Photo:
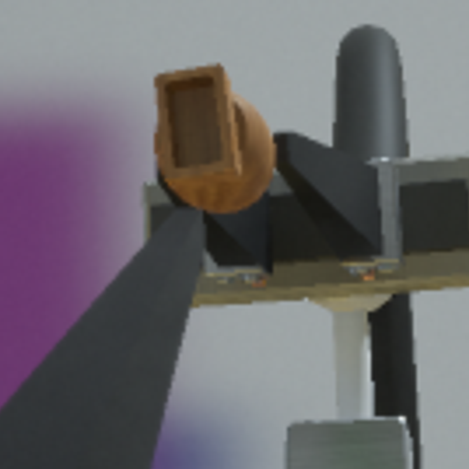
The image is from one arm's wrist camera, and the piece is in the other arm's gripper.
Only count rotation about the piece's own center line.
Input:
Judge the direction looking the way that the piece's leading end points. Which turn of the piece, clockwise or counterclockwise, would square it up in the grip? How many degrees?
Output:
5° counterclockwise
